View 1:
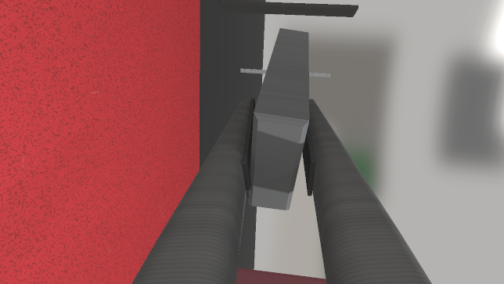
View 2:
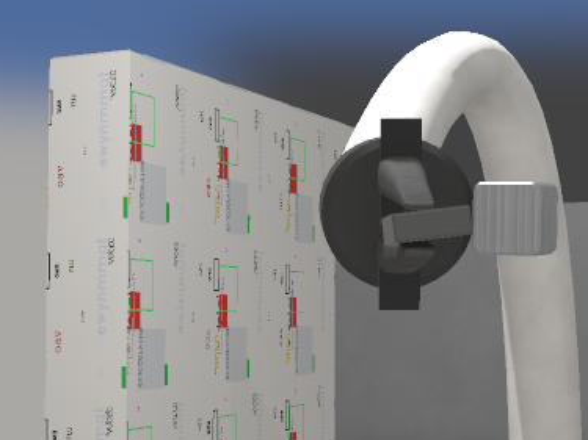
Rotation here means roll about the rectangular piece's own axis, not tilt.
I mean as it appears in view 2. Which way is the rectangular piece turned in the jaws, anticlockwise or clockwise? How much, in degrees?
Anticlockwise, 7°
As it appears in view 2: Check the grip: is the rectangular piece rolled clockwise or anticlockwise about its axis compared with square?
Anticlockwise
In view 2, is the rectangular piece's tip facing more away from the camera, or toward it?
Toward
